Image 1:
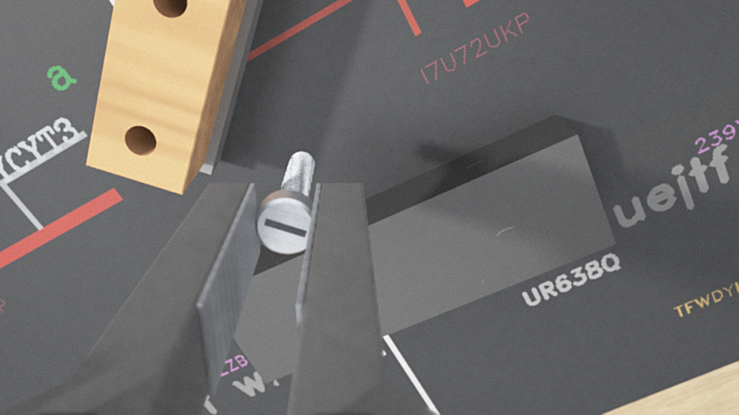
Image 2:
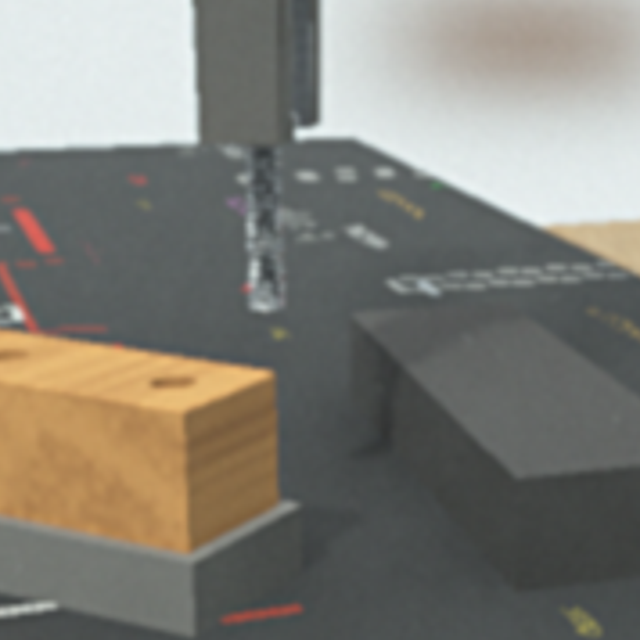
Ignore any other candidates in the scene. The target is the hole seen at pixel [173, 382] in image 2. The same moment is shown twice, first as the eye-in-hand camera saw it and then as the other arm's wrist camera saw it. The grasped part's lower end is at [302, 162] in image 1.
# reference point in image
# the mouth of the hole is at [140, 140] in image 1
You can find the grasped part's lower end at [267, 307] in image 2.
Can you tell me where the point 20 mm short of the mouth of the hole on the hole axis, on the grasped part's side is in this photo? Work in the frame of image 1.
[108, 170]
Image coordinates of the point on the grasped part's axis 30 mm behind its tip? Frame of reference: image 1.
[288, 216]
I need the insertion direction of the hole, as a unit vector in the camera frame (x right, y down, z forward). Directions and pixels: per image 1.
[0.00, -0.41, 0.91]
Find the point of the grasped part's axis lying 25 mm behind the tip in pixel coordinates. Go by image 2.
[263, 168]
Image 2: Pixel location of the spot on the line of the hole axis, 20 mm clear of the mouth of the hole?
[168, 257]
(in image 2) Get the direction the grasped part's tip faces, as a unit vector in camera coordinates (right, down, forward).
[-0.02, 0.97, 0.24]
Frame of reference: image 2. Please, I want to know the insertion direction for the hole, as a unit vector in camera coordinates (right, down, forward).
[-0.02, 0.97, 0.24]
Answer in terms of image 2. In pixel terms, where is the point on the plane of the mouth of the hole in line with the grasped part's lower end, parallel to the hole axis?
[267, 324]
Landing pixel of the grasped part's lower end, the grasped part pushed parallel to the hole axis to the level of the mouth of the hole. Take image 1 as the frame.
[303, 158]
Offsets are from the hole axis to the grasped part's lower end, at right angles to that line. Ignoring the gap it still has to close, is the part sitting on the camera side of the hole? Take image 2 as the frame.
No
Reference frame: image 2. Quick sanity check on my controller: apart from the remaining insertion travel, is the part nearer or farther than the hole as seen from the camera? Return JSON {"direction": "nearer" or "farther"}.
{"direction": "farther"}
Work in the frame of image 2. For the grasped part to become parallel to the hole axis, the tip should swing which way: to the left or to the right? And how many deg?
0 deg
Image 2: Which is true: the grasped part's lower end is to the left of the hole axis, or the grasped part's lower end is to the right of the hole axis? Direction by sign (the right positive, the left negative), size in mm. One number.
+15.6
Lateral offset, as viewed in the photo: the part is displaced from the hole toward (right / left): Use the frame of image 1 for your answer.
Right
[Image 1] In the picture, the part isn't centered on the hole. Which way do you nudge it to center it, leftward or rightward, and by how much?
Leftward, 38.6 mm
